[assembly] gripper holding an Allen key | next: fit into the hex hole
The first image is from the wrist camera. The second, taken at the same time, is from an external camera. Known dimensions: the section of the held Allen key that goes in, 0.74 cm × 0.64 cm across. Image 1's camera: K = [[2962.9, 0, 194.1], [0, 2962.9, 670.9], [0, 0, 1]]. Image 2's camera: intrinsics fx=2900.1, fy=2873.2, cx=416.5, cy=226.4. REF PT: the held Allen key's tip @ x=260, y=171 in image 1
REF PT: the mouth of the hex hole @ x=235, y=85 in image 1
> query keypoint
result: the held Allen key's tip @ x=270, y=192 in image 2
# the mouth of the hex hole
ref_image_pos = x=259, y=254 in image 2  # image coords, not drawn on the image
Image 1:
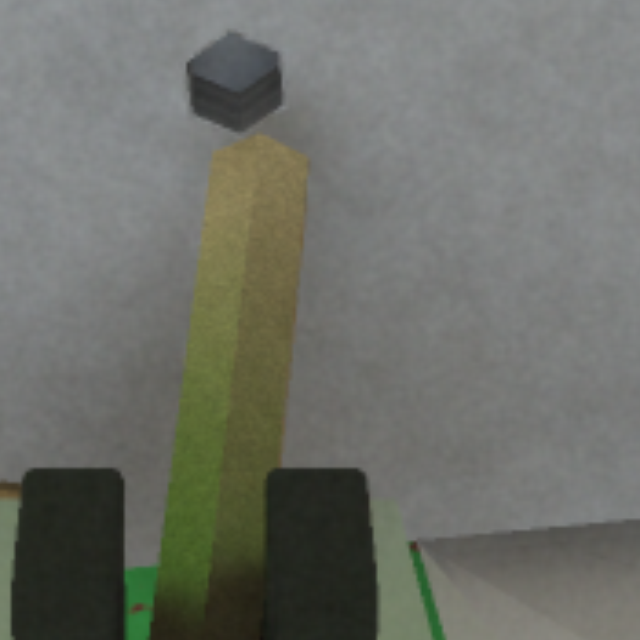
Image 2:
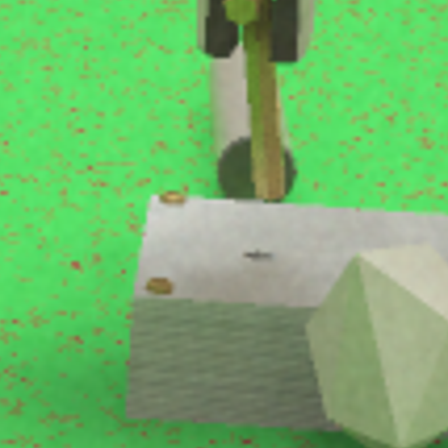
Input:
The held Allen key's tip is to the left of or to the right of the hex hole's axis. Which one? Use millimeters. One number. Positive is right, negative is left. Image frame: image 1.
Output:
1.5

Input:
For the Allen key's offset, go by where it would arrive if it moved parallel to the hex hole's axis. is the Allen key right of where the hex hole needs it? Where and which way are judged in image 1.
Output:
yes

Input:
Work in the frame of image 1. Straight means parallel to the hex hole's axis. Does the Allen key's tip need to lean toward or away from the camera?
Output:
It needs to lean away from the camera.

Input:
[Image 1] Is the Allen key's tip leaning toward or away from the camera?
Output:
It's leaning toward the camera.

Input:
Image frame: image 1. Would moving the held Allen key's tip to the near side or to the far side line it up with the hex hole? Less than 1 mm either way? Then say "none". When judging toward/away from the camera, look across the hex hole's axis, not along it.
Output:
none

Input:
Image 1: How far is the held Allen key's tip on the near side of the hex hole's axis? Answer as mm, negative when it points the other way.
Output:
-0.7

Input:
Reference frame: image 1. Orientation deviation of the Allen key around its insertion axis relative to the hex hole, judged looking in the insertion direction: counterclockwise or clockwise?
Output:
clockwise

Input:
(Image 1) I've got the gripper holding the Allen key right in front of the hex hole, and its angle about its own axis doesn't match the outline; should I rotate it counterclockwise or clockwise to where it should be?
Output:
Rotate it 6° counterclockwise.

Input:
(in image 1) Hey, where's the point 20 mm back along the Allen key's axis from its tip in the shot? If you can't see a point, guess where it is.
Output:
x=236, y=382

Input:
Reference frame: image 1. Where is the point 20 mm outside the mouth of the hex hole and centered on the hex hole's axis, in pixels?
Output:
x=238, y=190

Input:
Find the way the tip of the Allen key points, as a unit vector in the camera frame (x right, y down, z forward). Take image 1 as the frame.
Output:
[0.09, -0.77, 0.63]

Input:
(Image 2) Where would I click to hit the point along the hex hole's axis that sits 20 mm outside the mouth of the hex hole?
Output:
x=265, y=169

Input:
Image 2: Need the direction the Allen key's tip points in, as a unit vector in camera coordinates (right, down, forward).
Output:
[0.03, 0.82, 0.57]

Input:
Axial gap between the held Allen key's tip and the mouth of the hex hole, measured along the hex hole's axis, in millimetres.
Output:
14.9 mm

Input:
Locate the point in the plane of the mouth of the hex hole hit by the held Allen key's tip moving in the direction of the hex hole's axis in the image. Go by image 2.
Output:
x=266, y=256

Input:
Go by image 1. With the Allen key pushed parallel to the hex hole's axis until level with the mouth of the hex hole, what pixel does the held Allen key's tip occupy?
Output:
x=256, y=94
